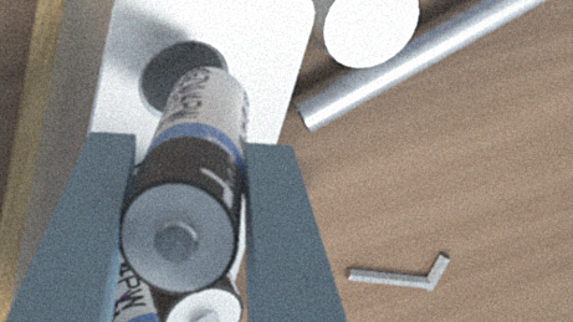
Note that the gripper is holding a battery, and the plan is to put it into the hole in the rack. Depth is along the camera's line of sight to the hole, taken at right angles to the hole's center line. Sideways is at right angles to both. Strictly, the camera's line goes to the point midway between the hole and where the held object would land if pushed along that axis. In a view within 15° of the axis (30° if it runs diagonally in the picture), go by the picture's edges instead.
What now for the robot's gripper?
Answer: Swing the battery's tail end 12.4° right and 24.9° to the far side, pivoting on its leading end. Move the battery 0.002 m left and 0.001 m to the far side. Then push it straight in.

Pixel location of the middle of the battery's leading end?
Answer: (209, 106)

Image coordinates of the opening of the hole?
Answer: (184, 81)

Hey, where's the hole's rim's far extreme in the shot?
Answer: (200, 111)

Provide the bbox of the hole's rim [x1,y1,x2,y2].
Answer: [143, 44, 224, 117]

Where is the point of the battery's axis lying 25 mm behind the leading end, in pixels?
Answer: (196, 158)

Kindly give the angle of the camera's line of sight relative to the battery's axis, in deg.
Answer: 17.9°

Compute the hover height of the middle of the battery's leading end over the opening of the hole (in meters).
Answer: 0.012 m

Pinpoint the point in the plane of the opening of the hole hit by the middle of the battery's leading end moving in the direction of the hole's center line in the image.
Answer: (191, 71)

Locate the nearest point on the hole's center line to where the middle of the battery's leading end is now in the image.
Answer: (202, 116)
